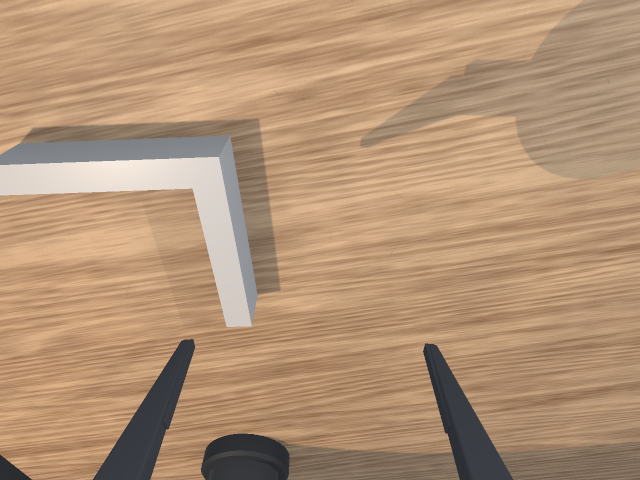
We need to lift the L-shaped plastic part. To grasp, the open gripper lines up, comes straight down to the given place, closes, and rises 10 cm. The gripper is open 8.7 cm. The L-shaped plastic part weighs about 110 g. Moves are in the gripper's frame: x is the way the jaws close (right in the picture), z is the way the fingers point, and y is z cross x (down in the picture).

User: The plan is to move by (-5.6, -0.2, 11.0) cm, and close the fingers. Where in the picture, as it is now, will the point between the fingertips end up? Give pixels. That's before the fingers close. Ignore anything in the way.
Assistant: (220, 198)

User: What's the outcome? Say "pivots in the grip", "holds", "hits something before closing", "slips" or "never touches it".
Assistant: holds

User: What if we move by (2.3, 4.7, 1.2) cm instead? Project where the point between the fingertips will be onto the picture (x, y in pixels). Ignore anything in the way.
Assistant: (358, 392)

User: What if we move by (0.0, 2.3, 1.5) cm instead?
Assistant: (309, 354)

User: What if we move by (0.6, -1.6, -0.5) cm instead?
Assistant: (326, 326)

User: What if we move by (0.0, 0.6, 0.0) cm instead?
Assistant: (309, 354)

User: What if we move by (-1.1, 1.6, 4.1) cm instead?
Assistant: (288, 299)

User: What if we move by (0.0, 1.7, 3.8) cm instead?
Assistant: (310, 306)

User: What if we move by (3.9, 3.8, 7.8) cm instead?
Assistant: (377, 286)

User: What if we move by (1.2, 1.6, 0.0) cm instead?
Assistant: (338, 372)
